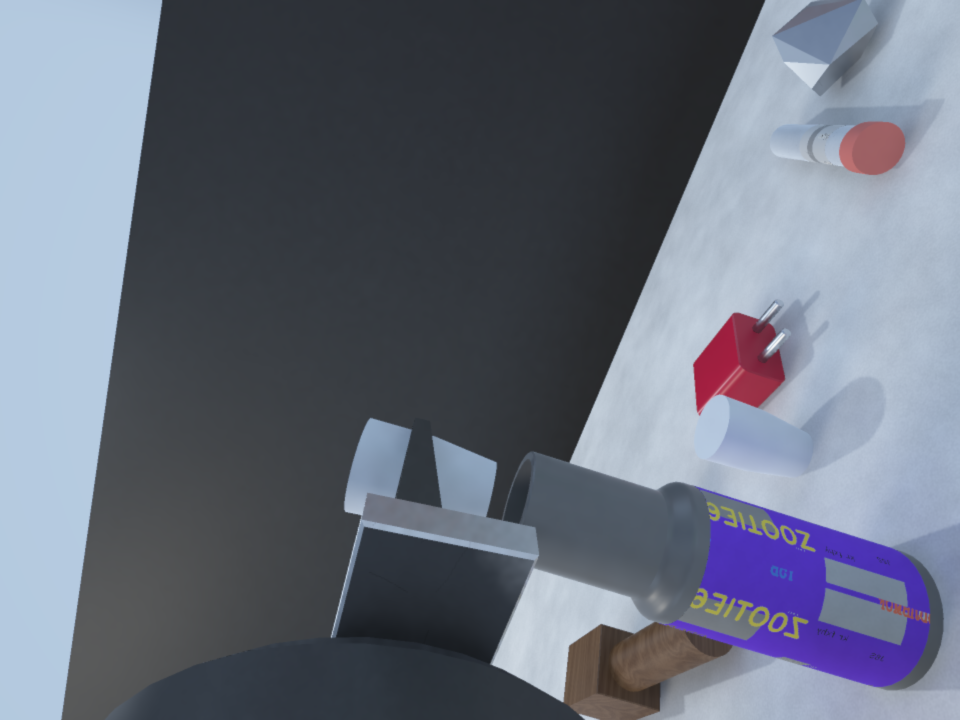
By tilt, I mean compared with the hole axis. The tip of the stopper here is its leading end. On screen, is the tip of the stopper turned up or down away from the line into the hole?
up
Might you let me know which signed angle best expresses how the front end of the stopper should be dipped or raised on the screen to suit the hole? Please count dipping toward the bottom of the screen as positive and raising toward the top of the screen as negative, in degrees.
+3.3°
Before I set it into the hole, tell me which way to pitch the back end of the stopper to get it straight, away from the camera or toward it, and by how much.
Toward the camera by 4.0°
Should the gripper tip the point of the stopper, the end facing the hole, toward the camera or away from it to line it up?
Away from it
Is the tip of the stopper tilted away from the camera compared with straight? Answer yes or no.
no
